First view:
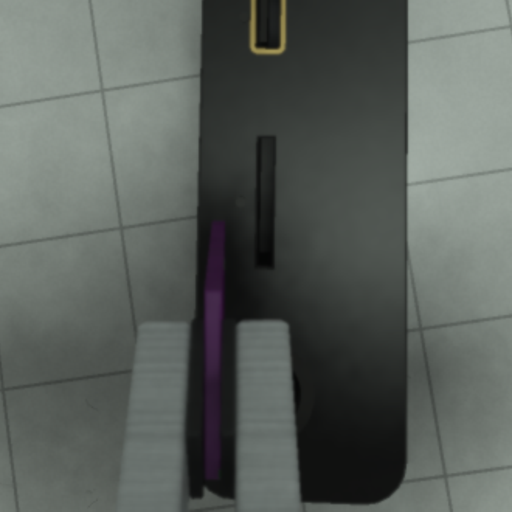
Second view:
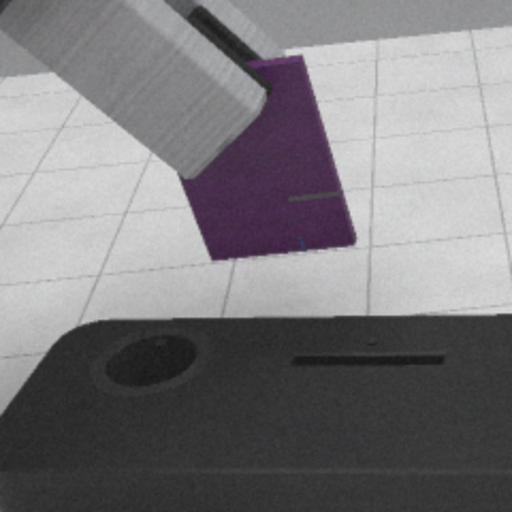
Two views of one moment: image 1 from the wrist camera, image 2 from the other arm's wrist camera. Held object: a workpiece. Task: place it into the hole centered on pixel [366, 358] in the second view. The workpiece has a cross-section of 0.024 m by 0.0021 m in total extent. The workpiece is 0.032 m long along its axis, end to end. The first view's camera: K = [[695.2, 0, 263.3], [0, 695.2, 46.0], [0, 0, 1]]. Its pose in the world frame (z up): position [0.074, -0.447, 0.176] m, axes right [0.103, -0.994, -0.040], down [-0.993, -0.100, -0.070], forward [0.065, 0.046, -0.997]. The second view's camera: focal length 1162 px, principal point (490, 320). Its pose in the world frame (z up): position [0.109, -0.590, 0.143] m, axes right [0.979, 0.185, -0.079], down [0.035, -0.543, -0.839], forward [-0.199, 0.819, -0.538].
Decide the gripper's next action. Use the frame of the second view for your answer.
Tilt the workpiece's back end 6.5° right and 3.0° to the far side, pivoting on its leading end. Move the workpiece 9.8 mm right and 10.8 mm to the near side. Then push it straight in.
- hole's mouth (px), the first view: (265, 202)
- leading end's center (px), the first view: (218, 290)
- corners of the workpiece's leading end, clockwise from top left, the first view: (212, 220), (224, 220), (223, 359), (211, 359)
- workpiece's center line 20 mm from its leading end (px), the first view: (215, 342)
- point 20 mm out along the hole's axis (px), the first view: (260, 220)
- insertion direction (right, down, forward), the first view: [0.04, 0.07, 1.00]
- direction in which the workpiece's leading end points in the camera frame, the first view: [-0.04, -0.02, 1.00]
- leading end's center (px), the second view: (284, 250)
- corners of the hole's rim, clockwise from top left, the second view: (294, 354), (444, 352), (441, 363), (289, 364)
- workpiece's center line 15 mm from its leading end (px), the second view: (256, 169)
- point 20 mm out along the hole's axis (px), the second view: (348, 250)
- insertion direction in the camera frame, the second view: [0.08, 0.84, 0.54]
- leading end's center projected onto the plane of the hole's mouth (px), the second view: (301, 334)
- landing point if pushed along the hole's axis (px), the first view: (226, 267)
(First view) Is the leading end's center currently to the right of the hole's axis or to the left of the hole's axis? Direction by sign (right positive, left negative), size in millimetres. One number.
-7.5
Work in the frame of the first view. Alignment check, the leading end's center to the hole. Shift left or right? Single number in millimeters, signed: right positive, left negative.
+7.5
